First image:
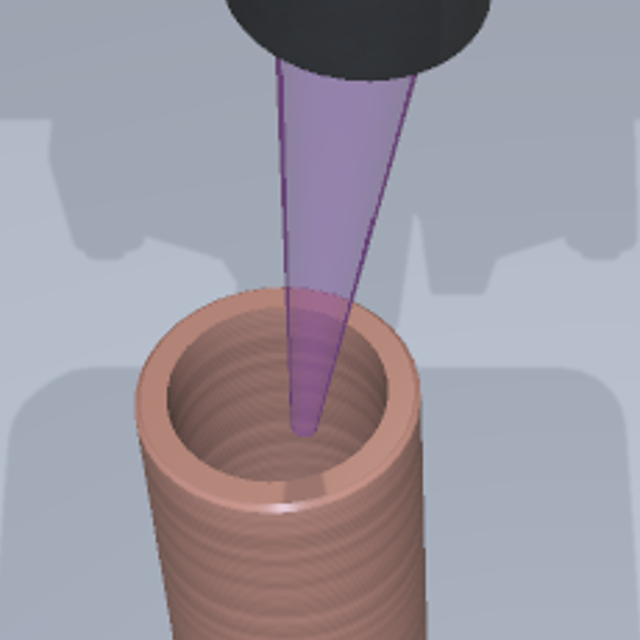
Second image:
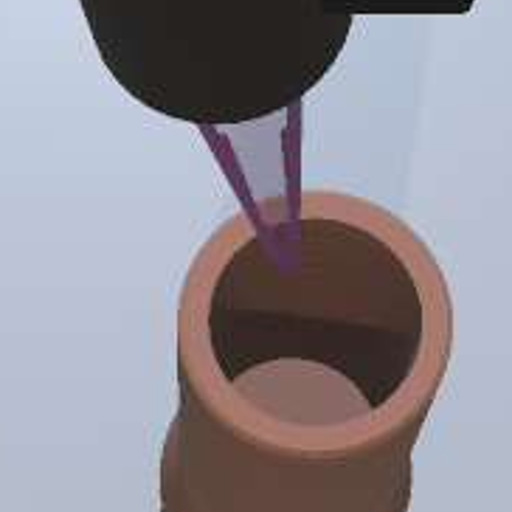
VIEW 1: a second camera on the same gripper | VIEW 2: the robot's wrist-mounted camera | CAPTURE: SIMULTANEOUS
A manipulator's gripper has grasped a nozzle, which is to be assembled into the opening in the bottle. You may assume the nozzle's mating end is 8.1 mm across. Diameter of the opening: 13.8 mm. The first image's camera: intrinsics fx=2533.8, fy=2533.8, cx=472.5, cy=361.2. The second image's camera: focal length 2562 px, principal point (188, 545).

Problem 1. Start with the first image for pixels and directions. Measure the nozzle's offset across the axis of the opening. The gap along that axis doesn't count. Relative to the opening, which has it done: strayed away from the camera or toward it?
toward
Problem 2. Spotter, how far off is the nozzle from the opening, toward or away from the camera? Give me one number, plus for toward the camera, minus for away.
+3.8 mm
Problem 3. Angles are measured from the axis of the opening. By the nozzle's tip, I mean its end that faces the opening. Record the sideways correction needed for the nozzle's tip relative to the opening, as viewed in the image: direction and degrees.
Right, 6°
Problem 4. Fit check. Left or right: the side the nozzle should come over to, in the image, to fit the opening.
Left
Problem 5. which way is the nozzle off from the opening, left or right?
right
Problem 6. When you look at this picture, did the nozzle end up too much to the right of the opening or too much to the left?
right
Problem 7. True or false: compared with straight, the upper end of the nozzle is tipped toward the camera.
True
